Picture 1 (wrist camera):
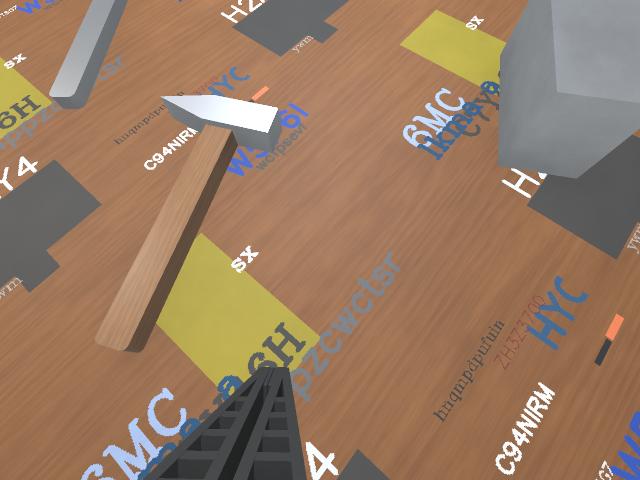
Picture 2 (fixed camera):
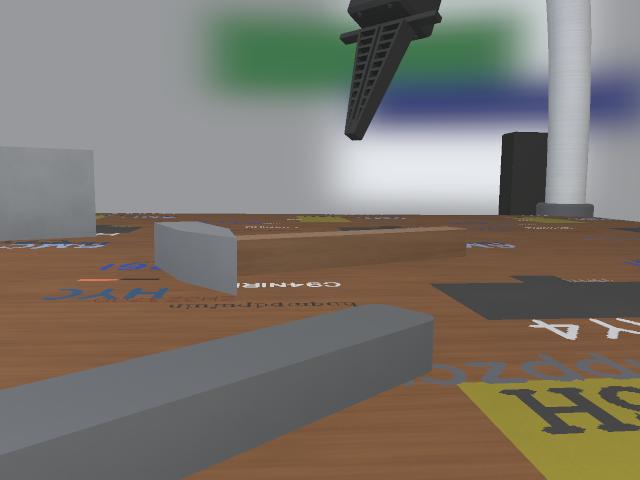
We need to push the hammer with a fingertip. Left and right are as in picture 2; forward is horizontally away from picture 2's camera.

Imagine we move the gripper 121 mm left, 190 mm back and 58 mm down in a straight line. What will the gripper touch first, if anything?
Nothing
